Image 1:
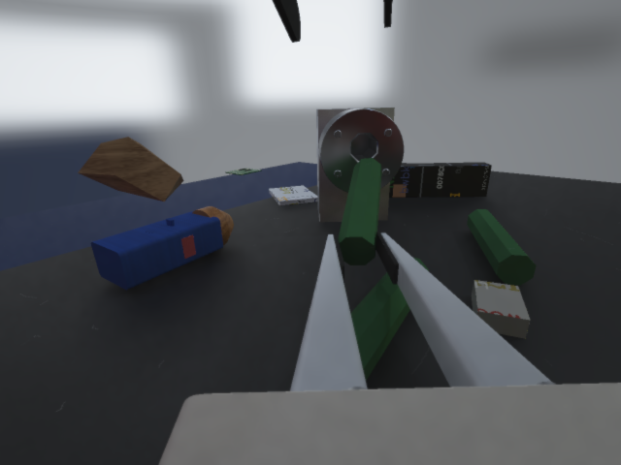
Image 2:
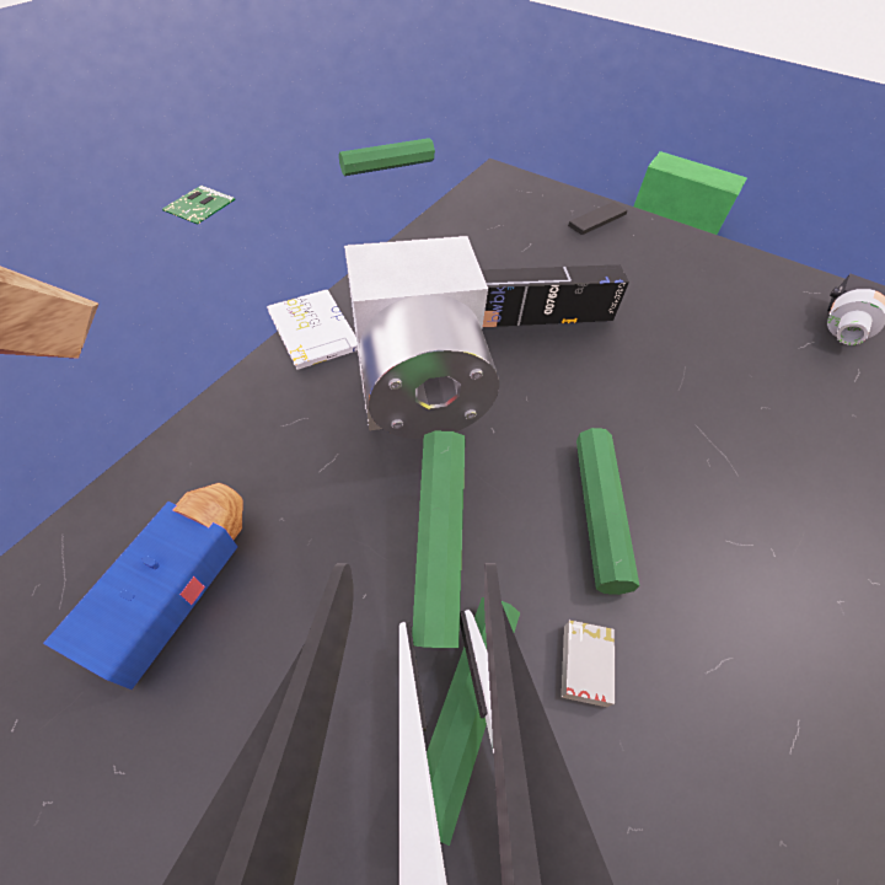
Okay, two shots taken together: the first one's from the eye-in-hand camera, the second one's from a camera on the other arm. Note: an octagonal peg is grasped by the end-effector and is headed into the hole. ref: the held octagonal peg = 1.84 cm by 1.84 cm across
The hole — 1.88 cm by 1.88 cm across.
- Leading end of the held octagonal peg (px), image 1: (367, 170)
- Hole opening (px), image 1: (364, 147)
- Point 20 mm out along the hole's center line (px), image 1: (368, 151)
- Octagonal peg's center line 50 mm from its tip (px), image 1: (362, 209)
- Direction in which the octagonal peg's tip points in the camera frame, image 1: [0.21, -0.61, 0.77]
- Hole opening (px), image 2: (437, 392)
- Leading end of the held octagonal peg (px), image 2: (444, 438)
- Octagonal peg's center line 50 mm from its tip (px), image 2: (439, 548)
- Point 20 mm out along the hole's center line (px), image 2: (446, 427)
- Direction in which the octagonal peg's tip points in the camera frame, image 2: [0.04, -0.94, 0.33]
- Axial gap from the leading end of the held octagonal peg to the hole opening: 15.7 mm
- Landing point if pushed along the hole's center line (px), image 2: (438, 411)
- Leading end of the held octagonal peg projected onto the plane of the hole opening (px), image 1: (364, 166)

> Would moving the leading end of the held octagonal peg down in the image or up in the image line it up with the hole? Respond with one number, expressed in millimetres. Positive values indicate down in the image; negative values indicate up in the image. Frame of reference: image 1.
-13.7

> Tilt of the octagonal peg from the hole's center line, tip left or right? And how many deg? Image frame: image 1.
Right, 12 degrees

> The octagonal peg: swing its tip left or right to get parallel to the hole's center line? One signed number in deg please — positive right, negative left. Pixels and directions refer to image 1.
-12

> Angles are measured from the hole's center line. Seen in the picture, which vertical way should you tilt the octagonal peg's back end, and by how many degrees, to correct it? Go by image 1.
Up, 17°

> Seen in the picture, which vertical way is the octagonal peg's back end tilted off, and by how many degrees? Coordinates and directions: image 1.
Down, 17°
